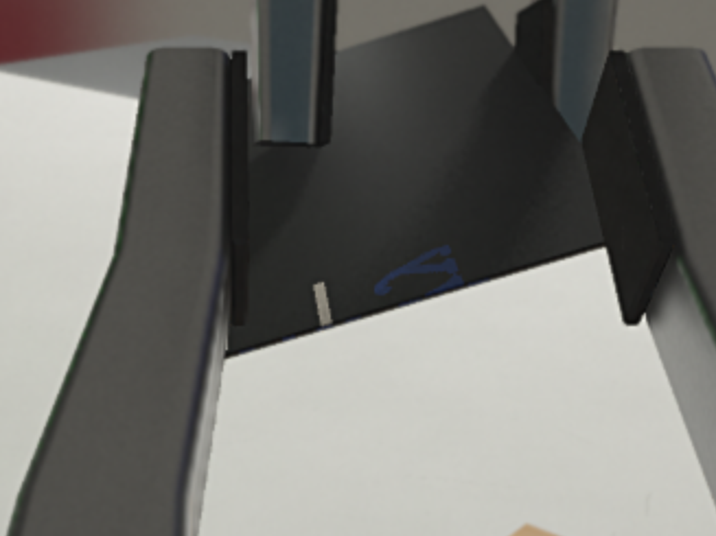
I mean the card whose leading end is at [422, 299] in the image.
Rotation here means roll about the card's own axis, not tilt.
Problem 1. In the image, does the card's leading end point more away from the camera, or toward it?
Toward
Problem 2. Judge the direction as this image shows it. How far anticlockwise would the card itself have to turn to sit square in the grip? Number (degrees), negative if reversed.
-23
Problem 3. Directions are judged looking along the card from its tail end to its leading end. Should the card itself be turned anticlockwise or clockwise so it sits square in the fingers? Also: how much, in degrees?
23° anticlockwise
